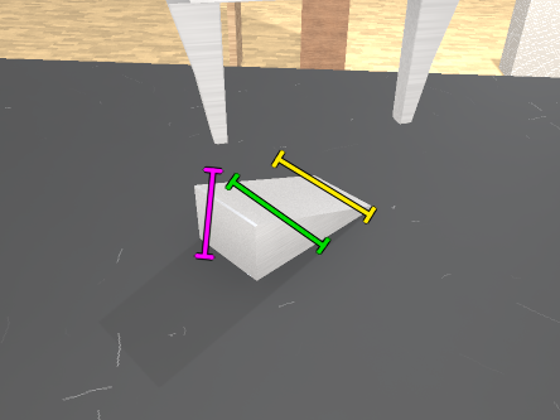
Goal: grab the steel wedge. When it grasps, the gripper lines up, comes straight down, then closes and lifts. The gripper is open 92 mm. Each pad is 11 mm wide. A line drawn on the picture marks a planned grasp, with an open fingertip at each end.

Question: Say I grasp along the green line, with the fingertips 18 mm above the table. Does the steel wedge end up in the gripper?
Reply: Yes
